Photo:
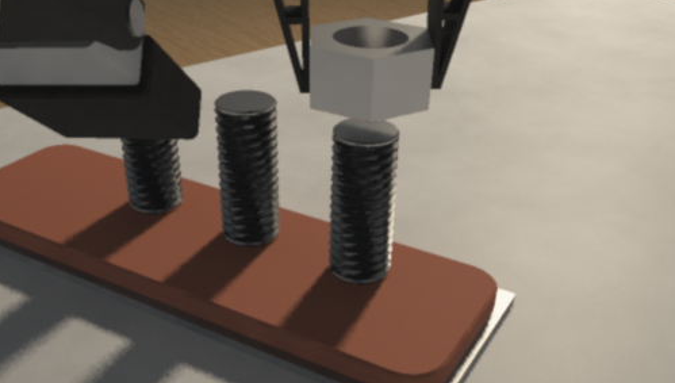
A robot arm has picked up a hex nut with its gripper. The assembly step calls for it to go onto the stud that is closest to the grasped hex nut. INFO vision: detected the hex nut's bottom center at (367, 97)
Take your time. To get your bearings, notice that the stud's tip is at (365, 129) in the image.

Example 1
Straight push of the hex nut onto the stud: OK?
Yes. It's lined up and straight, so guide it straight on.
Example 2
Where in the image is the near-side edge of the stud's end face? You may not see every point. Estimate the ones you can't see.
(365, 142)
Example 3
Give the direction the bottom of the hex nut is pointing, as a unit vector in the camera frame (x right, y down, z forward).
[-0.01, 0.84, 0.54]
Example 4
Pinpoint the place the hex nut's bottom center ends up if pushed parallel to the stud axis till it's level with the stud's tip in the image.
(366, 129)
